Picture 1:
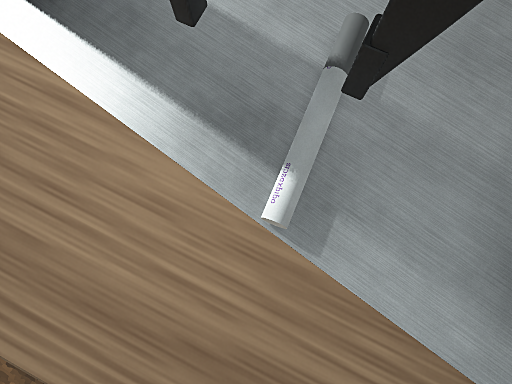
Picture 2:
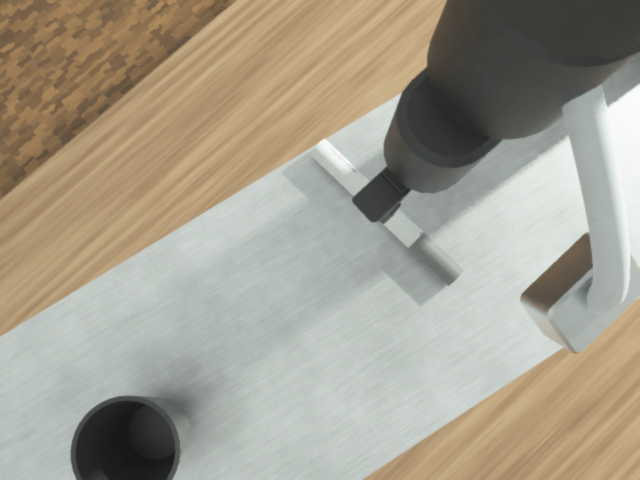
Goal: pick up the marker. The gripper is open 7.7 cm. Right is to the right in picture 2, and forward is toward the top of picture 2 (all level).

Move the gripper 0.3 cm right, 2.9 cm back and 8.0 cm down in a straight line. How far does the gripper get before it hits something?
About 6.0 cm
